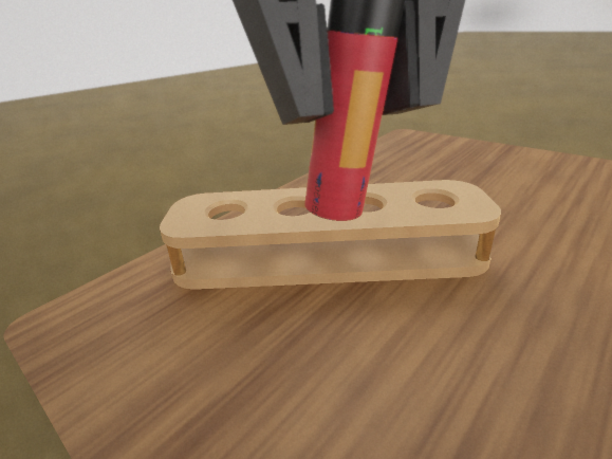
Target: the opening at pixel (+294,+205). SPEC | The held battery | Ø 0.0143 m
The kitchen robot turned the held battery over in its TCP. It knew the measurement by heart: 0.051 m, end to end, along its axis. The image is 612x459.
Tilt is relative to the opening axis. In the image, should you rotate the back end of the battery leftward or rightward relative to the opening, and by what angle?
Leftward, 9.3°

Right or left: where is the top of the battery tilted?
right

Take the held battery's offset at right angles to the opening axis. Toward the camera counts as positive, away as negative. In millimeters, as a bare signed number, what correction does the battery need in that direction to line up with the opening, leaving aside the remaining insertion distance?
-55.5

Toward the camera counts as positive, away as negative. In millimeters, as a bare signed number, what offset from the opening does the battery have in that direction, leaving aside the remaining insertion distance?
55.5

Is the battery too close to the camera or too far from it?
Too close

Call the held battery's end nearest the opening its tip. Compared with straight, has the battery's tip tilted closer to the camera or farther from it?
Closer to the camera.

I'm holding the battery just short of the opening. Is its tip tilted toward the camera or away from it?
Toward the camera.

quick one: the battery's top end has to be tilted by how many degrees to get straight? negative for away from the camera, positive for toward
+2.5°

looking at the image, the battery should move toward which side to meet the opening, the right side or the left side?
the left side

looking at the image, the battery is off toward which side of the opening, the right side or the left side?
the right side
